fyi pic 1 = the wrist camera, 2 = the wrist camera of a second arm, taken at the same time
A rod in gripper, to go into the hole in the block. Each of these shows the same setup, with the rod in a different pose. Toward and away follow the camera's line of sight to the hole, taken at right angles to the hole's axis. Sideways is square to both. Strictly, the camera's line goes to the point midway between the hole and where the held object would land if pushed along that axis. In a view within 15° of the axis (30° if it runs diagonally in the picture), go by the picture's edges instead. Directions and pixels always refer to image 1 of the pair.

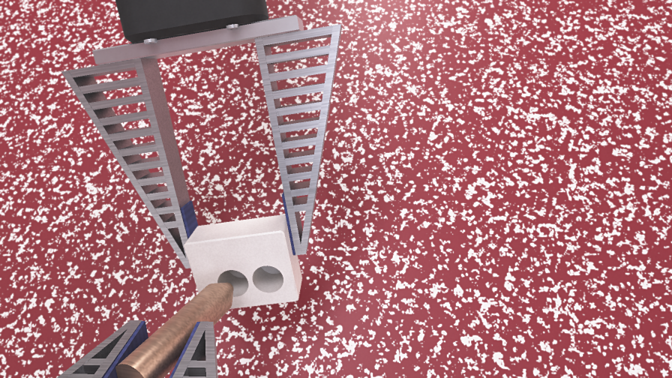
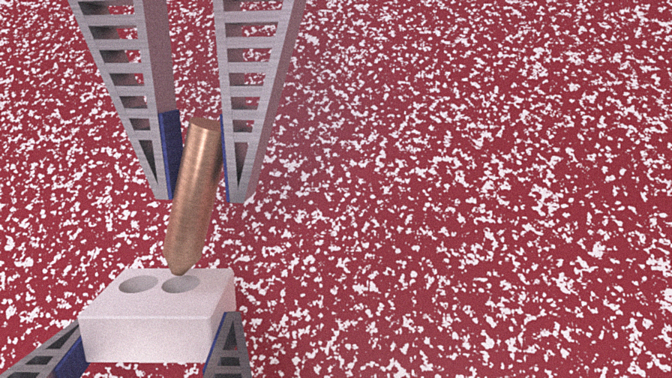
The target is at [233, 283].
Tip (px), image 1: [228, 287]
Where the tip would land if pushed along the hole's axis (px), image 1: [231, 280]
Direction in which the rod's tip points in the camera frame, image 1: [0.35, -0.34, 0.87]

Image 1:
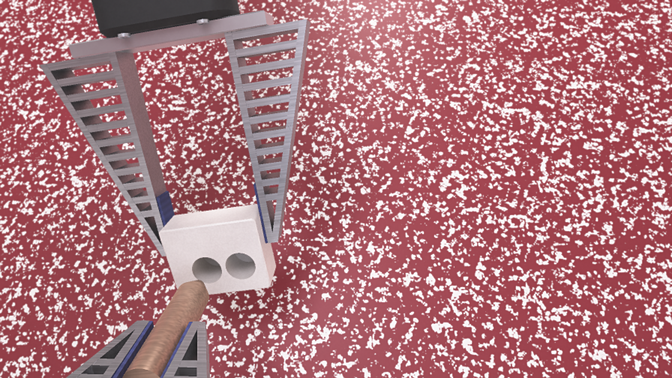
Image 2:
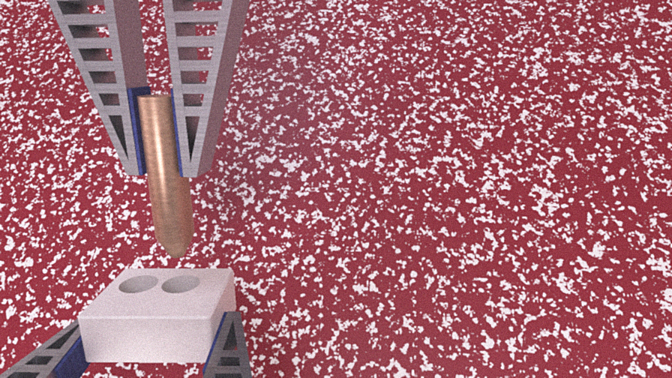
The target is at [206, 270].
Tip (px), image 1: [199, 284]
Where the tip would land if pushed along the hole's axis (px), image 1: [206, 270]
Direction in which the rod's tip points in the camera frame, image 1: [0.04, -0.36, 0.93]

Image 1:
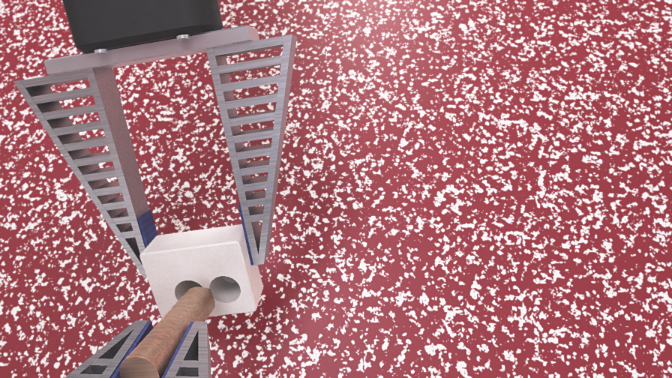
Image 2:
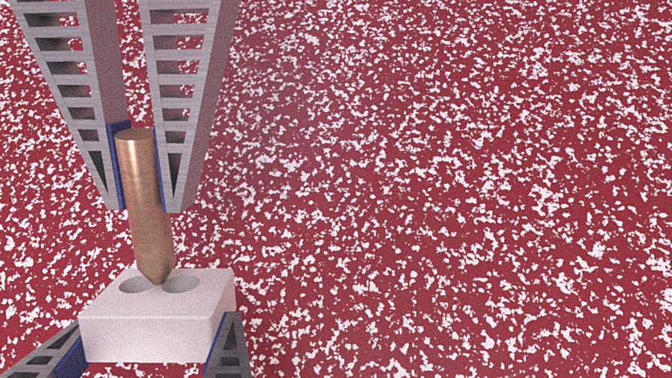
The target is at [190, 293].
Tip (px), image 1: [206, 292]
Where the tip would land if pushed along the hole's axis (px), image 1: [207, 291]
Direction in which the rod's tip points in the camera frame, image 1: [0.11, -0.24, 0.96]

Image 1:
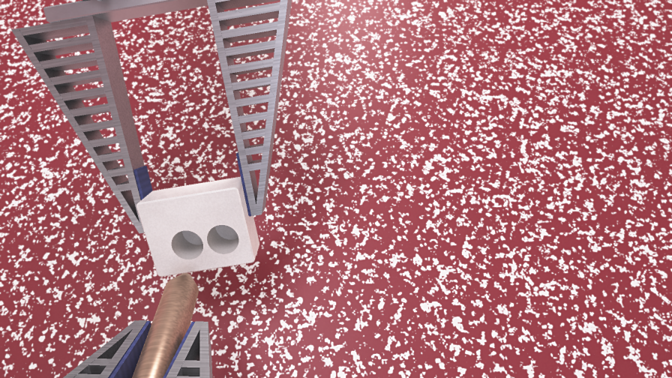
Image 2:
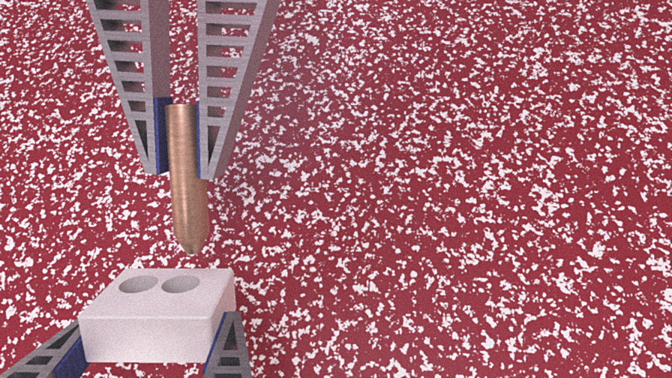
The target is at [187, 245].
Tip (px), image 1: [185, 277]
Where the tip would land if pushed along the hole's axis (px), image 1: [190, 269]
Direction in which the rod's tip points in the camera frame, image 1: [-0.08, -0.48, 0.87]
